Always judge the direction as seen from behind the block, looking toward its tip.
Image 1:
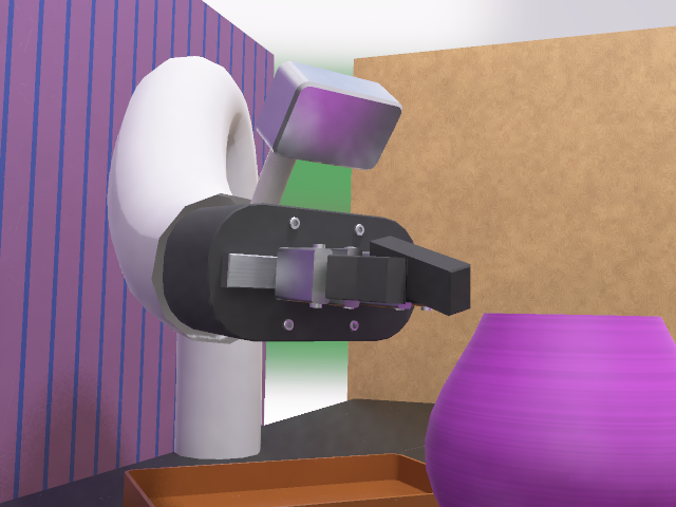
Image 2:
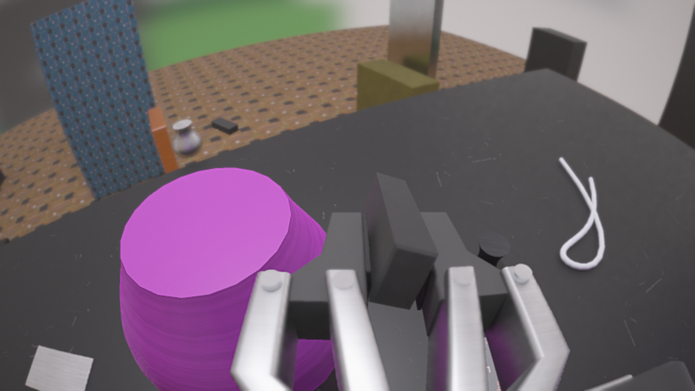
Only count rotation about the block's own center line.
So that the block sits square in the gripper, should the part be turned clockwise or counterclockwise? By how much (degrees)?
17° counterclockwise
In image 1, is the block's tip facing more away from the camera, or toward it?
Toward
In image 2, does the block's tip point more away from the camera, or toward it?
Away
